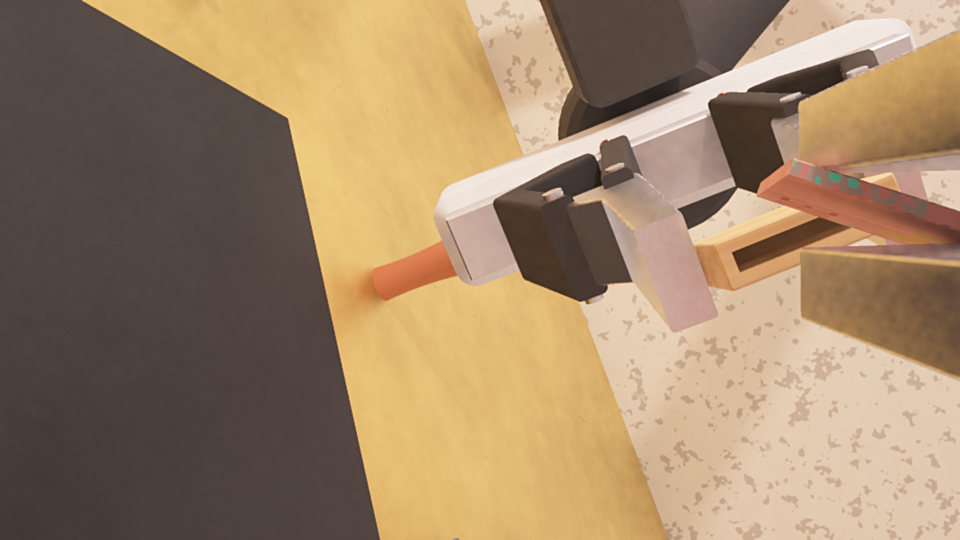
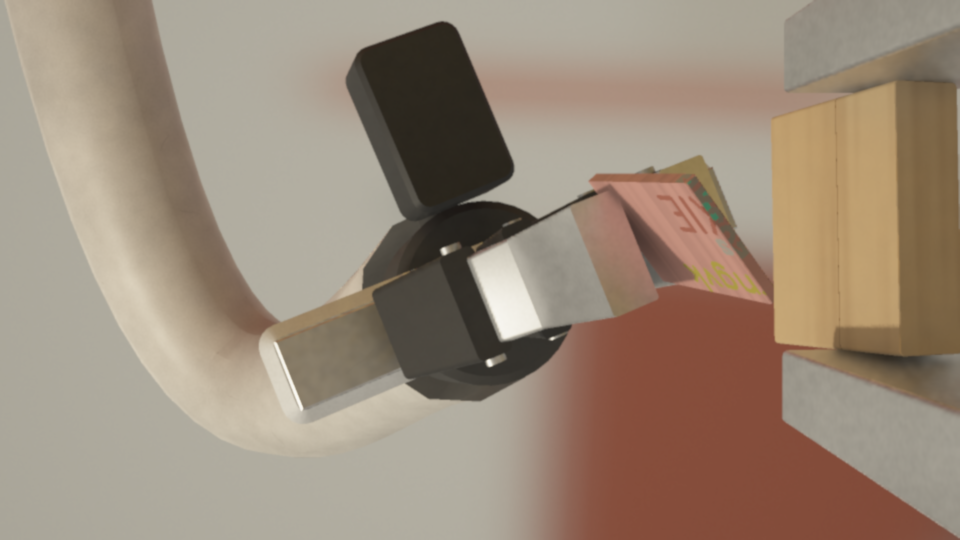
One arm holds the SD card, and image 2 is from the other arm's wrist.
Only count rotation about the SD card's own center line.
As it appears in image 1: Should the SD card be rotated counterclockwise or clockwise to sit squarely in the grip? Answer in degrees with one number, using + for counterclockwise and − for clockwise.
20
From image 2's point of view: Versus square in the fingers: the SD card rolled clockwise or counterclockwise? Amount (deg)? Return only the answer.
counterclockwise, 20 degrees
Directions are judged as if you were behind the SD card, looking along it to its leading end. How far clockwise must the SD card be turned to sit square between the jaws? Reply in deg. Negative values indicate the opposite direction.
-20
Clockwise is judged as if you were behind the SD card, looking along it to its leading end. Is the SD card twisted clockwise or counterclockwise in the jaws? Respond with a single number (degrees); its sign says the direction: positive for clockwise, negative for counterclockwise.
20
